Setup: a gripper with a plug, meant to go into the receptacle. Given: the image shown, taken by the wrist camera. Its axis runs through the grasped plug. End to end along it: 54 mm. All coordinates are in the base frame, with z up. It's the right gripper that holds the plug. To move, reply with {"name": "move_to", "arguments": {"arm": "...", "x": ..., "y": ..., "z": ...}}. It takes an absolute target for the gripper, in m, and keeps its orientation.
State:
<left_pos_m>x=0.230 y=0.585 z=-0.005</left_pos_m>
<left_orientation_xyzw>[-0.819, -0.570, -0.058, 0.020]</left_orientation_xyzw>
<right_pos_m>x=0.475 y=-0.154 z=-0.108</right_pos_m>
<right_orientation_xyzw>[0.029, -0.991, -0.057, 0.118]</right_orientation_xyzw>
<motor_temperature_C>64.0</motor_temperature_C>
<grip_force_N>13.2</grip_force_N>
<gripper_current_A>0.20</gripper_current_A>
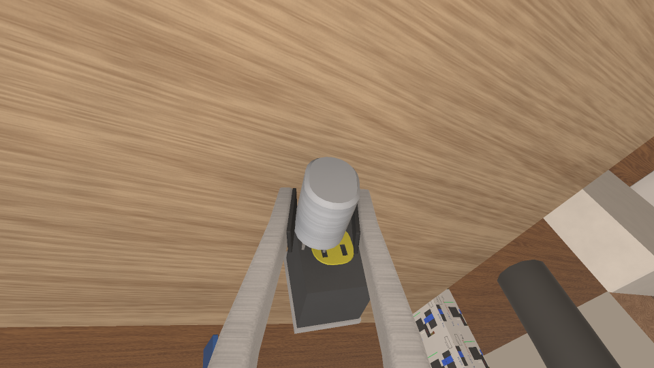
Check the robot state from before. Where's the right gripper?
x=0.475 y=-0.154 z=-0.108
